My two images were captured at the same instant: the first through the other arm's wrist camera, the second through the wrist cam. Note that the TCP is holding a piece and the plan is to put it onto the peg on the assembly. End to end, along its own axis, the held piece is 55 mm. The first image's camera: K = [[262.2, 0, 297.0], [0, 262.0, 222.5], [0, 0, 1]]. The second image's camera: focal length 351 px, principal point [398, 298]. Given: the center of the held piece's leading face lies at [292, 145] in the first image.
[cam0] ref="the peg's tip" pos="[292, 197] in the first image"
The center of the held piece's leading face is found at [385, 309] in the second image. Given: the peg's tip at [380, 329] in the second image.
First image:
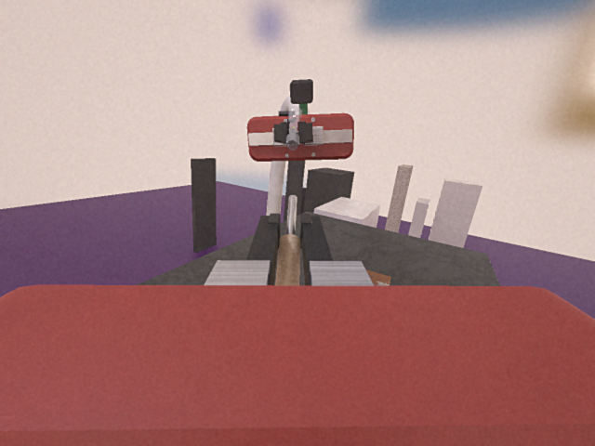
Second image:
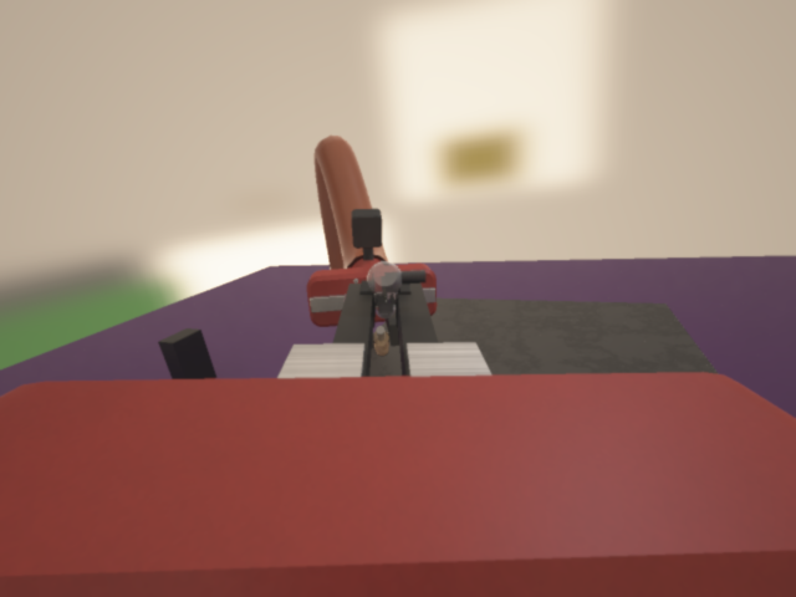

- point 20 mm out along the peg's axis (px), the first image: [294, 178]
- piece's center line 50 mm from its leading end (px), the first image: [294, 113]
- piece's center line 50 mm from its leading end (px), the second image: [385, 279]
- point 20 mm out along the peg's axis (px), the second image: [380, 324]
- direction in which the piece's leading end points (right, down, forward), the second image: [-0.03, 0.27, 0.96]
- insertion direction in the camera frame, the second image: [-0.03, 0.27, 0.96]
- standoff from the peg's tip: 61.0 mm
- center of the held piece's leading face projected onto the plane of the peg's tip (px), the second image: [385, 329]
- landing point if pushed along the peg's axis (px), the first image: [288, 197]
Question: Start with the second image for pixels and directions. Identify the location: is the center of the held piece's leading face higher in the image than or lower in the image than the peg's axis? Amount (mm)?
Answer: higher, 0.1 mm
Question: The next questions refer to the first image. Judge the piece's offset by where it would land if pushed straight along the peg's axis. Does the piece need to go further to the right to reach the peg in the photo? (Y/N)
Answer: Y
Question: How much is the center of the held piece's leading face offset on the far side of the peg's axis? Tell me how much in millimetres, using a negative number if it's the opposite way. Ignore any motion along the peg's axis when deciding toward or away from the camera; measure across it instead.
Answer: 0.4
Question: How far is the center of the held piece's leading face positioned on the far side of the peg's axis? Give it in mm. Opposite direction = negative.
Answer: 0.4
